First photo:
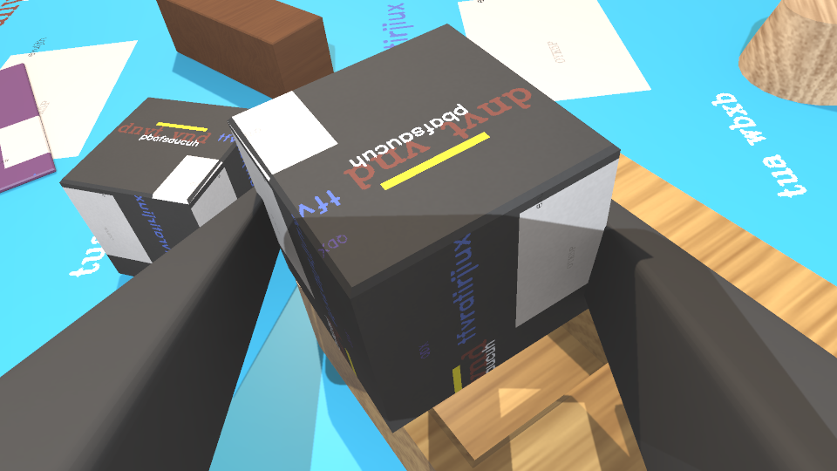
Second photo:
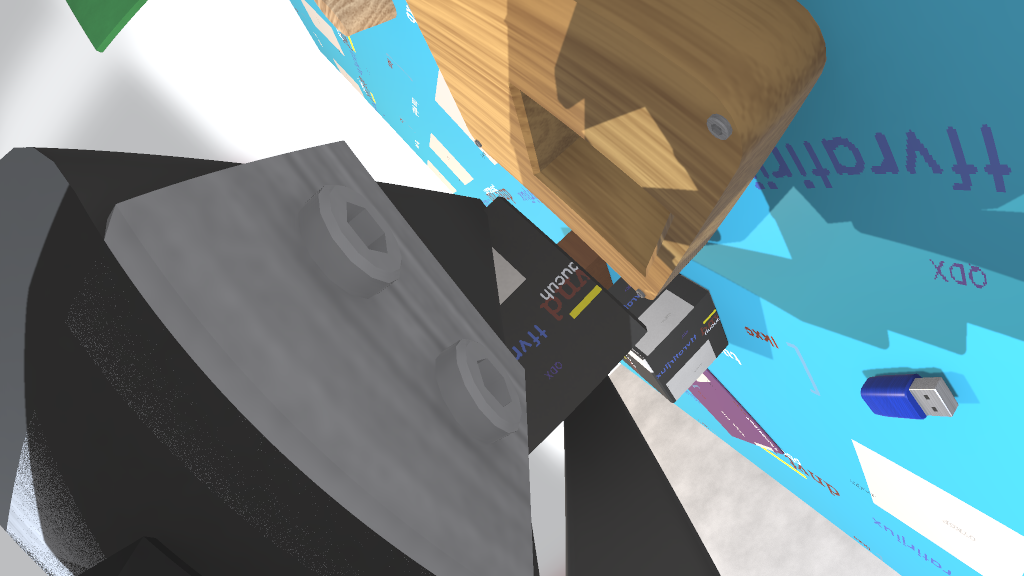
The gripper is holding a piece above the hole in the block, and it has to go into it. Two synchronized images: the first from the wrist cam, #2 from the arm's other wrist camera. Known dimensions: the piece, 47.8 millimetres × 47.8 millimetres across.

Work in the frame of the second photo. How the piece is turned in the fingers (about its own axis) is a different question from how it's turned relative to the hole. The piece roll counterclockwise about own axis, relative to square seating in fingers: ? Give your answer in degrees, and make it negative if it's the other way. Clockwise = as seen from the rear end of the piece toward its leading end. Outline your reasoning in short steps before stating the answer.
Across its leading end, its midline runs from [512, 229] to [630, 338]
Square in the fingers, that would run from [517, 222] to [615, 335]
So it's rolled about 32° counterclockwise
So: 32
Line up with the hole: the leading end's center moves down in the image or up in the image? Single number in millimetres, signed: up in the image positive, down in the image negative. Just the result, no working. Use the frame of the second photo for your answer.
16.2
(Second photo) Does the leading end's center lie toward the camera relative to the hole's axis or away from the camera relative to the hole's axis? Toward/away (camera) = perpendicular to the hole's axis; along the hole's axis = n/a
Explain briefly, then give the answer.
The second photo: leading end at [570, 282], hole at [586, 189]
The first photo: leading end at [431, 289], hole at [492, 316]
Let g be the gap along the axis, d the offset away from the second photo's camera, and s the offset downward in the second photo
s ≈ 16.2 mm
In the second photo it looks 21.0 mm out along the axis: 0.95 g + 0.3 d - 0.02 s = 21.0
In the first photo it looks 5.9 mm out along the axis: 0.6 g + 0.73 d - 0.32 s = 5.9
Solving: g = 23.8 mm, d = -4.4 mm
So: toward
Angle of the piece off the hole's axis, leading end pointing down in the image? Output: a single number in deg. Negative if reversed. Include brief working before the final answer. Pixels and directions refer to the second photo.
Leading end at [570, 282]
20 mm back along its center line: [520, 333]
If it were straight, that would be at [518, 331]
The difference has a component of 2.2 px down in the image
At about 3.58 px/mm, that's 2.2 / 3.58 = 0.6 mm
Its rear end leans asin(0.6 / 20) = 2° that way, so its leading end points up in the image
So: -2
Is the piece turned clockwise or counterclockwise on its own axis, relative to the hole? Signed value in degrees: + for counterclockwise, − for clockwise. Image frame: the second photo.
-3
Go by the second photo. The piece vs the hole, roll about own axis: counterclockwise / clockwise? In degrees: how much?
clockwise, 3°
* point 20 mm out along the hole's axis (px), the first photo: [491, 264]
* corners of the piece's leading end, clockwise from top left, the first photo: [294, 271], [458, 185], [583, 309], [394, 428]
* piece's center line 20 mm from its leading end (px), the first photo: [422, 229]
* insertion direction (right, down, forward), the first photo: [0.09, 0.70, 0.71]
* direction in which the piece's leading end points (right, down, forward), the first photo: [0.10, 0.65, 0.75]
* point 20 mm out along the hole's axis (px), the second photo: [538, 234]
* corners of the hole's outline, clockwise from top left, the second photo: [513, 88], [666, 213], [642, 272], [536, 175]
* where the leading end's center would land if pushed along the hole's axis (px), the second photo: [627, 226]
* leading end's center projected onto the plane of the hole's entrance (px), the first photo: [438, 349]
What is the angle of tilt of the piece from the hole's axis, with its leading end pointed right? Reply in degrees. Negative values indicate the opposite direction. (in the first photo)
1
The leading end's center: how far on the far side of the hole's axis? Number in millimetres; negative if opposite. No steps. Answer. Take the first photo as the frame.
-9.3
